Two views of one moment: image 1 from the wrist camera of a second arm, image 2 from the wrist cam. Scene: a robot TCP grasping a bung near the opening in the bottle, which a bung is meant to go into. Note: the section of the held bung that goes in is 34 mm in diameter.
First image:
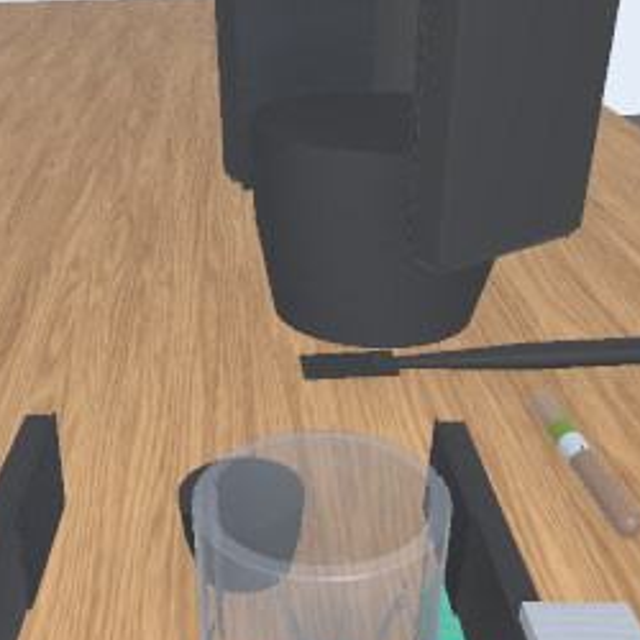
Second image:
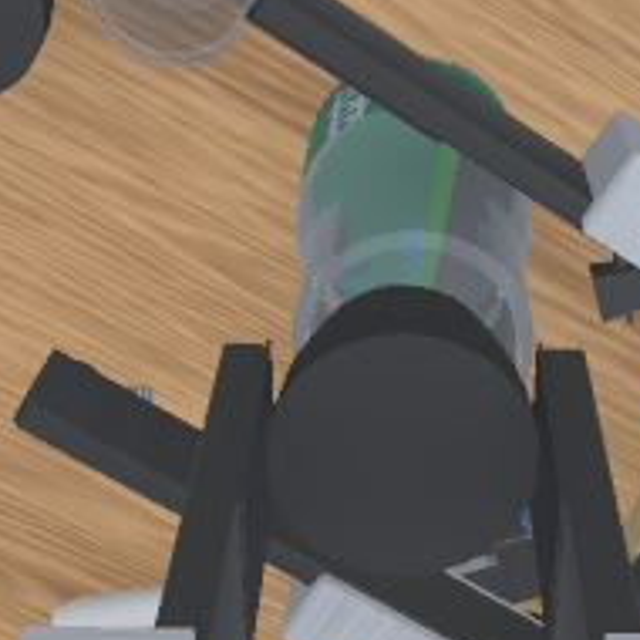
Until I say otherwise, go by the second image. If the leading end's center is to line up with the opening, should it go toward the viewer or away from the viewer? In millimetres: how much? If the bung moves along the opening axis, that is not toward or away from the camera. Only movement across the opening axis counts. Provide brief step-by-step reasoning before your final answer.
The second image: leading end at (403, 374), opening at (412, 344)
The first image: leading end at (371, 307), opening at (320, 495)
Let g be the gap along the axis, d the offset away from the second image's camera, and s the offset to the right in the second image
s ≈ -1.5 mm
In the second image it looks 4.3 mm out along the axis: 0.45 g + 0.89 d + 0.01 s = 4.3
In the first image it looks 27.2 mm out along the axis: 0.82 g - 0.34 d - 0.46 s = 27.2
Solving: g = 28.4 mm, d = -9.5 mm
=> Away, 9.5 mm
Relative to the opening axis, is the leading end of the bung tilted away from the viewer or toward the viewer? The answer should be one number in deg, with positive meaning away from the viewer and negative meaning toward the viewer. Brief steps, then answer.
If it were straight, the bung would be seen about 28° from end-on
It's seen about 26° from end-on
Its back end leans 28 - 26 = 2° toward the viewer, so its leading end points away from the viewer
=> 2
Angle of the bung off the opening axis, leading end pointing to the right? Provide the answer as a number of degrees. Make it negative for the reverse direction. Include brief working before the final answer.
Leading end at (403, 374)
20 mm back along its center line: (402, 439)
If it were straight, that would be at (402, 444)
The difference has a component of 0.3 px to the right
At about 7.48 px/mm, that's 0.3 / 7.48 = 0.0 mm
Its back end leans asin(0.0 / 20) = 0° that way
=> 0
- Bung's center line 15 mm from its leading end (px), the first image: (380, 202)
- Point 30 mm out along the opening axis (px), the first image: (324, 316)
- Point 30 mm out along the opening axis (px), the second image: (412, 436)
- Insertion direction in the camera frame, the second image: [0.00, -0.52, 0.86]
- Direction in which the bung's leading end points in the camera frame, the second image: [-0.01, -0.48, 0.88]
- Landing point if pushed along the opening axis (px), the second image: (404, 292)
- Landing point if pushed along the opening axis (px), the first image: (363, 471)
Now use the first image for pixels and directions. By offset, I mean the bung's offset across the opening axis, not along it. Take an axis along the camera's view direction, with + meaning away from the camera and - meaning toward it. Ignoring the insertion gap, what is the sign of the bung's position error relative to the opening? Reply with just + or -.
+
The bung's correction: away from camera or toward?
Toward the camera.
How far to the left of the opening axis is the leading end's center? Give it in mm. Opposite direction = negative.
-6.6
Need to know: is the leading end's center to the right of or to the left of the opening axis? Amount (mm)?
Right, 6.6 mm
